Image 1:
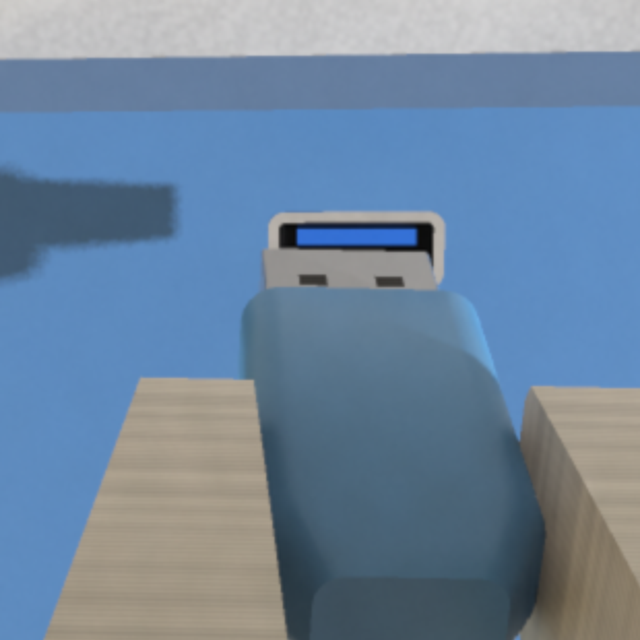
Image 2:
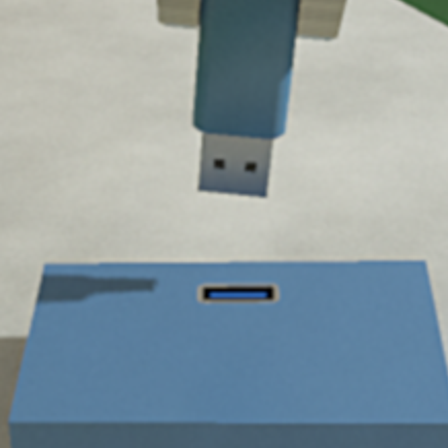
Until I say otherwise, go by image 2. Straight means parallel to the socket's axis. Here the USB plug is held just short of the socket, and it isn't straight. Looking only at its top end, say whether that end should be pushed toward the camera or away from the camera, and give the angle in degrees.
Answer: Away from the camera, 2°
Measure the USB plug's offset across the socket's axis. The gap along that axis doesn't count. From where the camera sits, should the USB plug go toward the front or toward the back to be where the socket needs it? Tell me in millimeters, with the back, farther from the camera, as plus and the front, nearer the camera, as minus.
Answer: -4.8 mm
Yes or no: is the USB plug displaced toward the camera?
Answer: No
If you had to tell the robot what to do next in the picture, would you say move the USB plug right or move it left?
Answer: I'd say move it right.
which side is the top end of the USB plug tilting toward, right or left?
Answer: right
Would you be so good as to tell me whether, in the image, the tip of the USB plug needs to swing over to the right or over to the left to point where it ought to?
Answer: It needs to swing 5° over to the right.
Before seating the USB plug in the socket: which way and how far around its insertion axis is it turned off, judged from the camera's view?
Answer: clockwise 4°
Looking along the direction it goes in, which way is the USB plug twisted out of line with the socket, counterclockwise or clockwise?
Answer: It's twisted 4° clockwise out of line.
